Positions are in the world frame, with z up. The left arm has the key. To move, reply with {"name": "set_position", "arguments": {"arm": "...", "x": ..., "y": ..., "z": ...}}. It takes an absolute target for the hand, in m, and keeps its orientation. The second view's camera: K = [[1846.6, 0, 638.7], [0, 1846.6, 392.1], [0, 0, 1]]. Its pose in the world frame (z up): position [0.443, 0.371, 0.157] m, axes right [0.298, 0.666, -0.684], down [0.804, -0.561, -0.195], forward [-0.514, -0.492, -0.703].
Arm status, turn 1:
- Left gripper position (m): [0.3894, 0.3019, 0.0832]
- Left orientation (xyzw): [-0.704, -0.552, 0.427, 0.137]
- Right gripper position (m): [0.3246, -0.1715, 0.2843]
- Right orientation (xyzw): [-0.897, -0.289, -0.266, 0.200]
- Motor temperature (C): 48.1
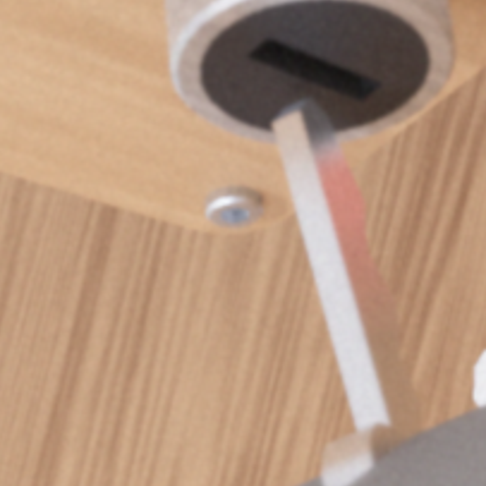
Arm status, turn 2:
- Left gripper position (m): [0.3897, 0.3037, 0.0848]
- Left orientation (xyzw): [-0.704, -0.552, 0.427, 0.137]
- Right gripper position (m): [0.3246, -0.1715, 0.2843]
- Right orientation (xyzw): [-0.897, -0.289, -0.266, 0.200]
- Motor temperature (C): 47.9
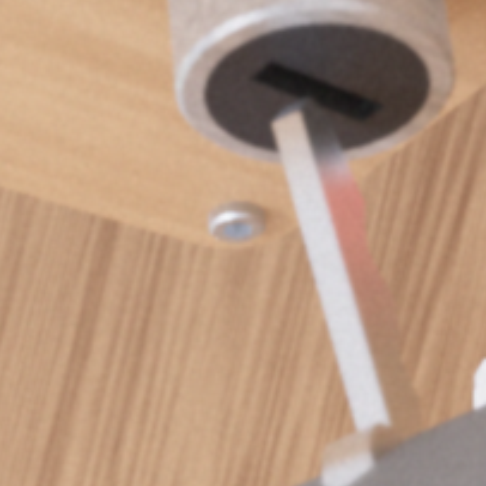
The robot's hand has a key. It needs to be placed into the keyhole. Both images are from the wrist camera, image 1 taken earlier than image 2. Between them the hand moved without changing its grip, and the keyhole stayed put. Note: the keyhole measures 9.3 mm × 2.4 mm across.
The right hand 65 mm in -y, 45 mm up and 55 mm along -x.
{"name": "set_position", "arguments": {"arm": "right", "x": 0.2696, "y": -0.2365, "z": 0.3293}}
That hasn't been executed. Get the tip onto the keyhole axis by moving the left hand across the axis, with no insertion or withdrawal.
{"name": "set_position", "arguments": {"arm": "left", "x": 0.3898, "y": 0.3042, "z": 0.0840}}
